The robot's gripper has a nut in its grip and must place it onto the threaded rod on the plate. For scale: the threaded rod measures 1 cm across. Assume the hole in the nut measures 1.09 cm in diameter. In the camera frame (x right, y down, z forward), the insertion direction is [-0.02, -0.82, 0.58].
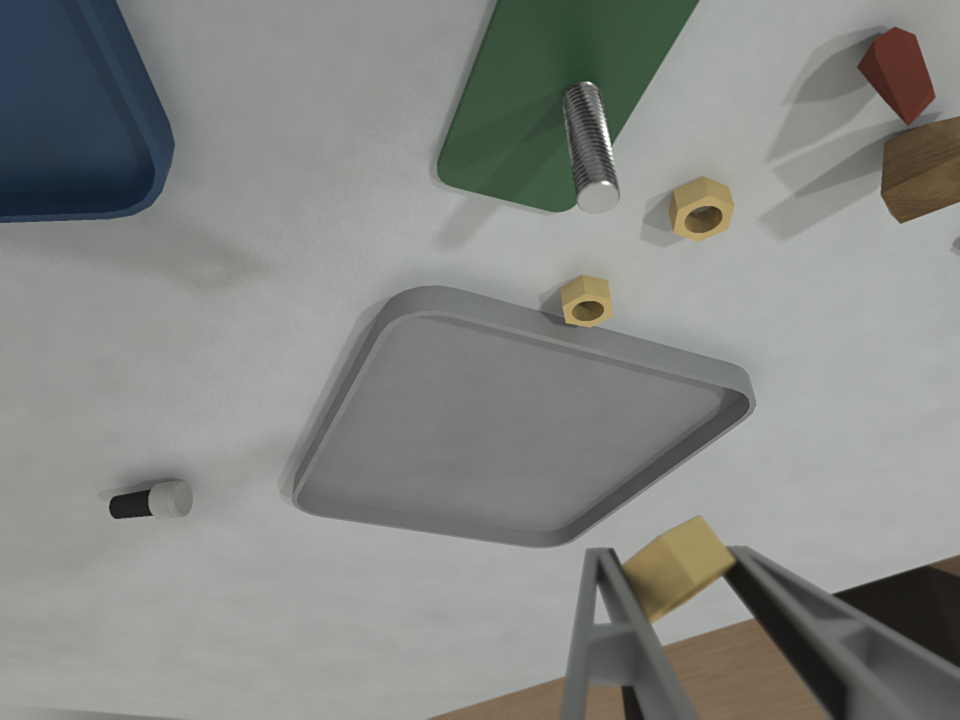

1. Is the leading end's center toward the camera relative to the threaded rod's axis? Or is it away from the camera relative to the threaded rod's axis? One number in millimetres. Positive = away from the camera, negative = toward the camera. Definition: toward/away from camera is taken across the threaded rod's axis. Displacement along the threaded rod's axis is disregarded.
+0.3
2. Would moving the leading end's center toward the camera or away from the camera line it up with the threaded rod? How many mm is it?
toward, 0.3 mm
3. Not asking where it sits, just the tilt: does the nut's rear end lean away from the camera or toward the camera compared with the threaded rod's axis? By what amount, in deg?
away, 11 deg
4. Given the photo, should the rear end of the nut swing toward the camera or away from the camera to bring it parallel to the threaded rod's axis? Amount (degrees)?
toward, 11 deg
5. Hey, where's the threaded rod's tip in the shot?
(598, 199)
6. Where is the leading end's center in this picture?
(656, 548)
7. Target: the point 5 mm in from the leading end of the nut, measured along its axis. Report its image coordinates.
(675, 575)
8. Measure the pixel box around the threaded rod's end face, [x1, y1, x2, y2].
[577, 182, 619, 214]
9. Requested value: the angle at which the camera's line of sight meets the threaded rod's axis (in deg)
43 deg
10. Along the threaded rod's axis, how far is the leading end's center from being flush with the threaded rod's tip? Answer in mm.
81.1 mm
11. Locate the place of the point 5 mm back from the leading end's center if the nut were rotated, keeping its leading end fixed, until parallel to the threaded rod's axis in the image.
(661, 578)
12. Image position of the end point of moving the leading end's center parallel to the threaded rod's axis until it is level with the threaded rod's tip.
(599, 199)
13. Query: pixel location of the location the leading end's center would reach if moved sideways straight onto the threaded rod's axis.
(655, 547)
